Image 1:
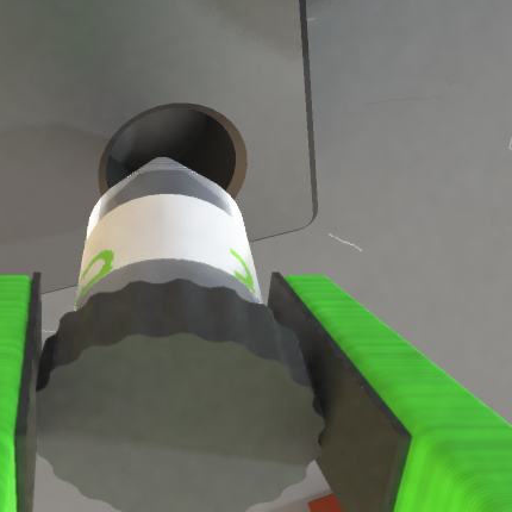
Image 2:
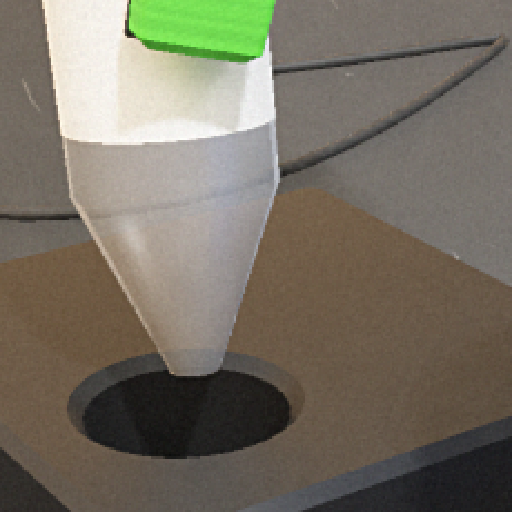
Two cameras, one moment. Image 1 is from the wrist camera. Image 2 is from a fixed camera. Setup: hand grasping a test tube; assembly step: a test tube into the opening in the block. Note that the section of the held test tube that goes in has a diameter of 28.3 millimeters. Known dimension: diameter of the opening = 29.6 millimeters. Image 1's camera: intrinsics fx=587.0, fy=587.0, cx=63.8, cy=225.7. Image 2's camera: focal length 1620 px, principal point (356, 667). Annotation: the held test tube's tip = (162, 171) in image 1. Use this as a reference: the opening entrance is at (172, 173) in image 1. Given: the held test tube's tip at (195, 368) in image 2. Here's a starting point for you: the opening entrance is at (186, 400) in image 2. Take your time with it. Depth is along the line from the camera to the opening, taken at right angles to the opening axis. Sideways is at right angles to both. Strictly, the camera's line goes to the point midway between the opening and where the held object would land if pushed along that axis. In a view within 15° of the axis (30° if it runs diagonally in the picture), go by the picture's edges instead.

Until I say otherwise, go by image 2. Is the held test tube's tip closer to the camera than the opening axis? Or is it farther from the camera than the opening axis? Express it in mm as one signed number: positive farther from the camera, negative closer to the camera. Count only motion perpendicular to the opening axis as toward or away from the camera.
4

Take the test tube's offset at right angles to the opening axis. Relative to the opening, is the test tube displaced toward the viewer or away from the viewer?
Away from the viewer

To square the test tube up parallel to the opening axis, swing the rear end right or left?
right

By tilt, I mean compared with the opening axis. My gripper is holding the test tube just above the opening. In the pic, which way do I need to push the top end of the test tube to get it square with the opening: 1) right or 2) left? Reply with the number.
1

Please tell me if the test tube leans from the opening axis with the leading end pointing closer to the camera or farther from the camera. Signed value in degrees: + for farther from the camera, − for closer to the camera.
-9

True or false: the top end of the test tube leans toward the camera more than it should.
False

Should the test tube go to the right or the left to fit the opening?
It should go to the left.

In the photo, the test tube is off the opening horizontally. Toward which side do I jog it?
The left side
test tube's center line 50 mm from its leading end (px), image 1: (167, 332)
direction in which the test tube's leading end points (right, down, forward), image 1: [0.12, -0.55, 0.82]
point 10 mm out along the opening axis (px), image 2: (181, 335)
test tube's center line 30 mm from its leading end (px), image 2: (171, 151)
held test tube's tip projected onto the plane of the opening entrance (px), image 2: (196, 388)
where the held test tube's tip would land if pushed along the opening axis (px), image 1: (159, 164)
